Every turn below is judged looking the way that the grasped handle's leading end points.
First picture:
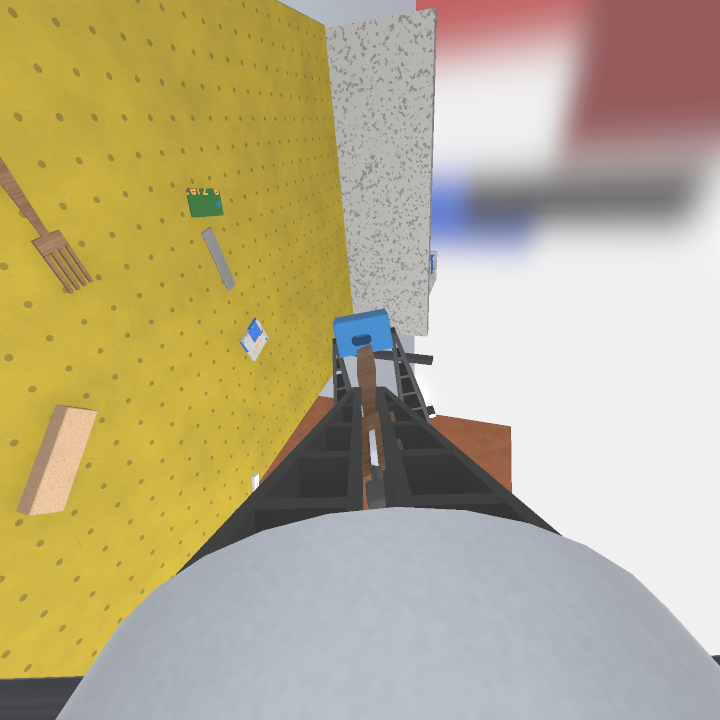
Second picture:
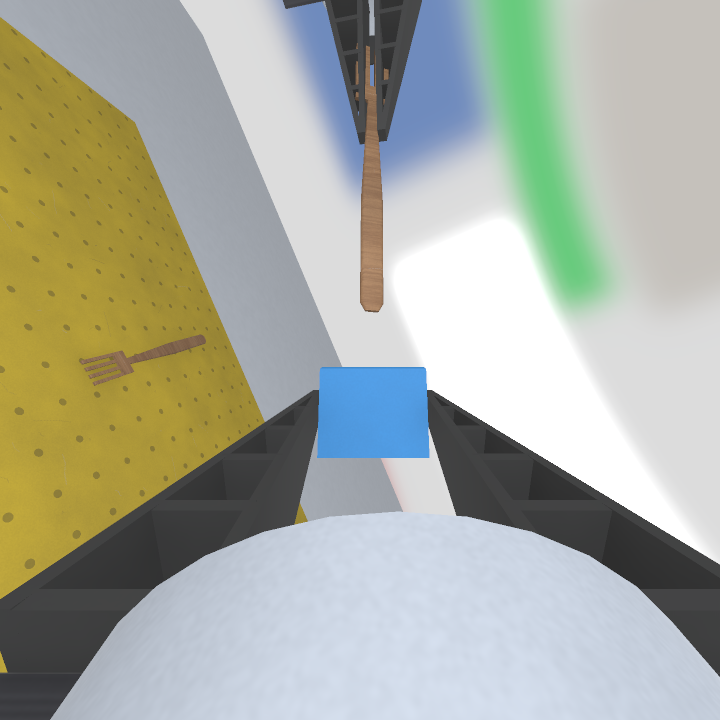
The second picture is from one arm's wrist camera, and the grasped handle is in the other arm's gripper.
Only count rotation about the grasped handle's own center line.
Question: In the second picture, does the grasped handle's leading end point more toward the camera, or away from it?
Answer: toward

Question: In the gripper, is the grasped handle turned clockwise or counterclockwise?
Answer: counterclockwise
